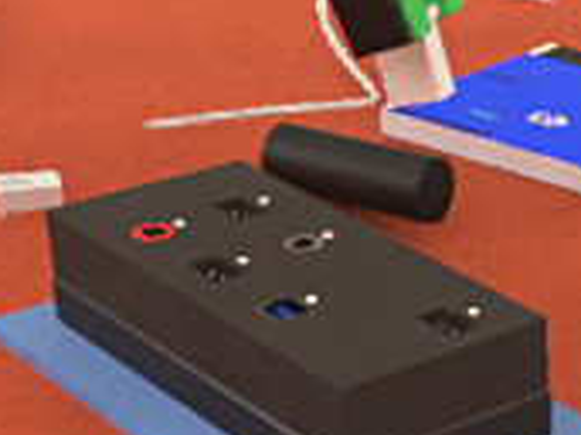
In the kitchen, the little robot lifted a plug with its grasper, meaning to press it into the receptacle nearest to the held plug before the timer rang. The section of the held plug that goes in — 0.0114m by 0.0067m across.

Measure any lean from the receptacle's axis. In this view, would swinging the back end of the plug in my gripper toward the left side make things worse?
Yes
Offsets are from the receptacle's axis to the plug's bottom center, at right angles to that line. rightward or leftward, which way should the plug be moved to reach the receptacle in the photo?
rightward
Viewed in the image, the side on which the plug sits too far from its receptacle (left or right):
Left
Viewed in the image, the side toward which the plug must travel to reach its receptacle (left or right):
Right
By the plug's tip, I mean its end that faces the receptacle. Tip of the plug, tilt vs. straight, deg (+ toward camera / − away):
9°
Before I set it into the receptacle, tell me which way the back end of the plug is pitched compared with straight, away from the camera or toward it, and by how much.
Away from the camera by 9°
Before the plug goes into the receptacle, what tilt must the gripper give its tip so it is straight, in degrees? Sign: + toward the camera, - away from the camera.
-9°
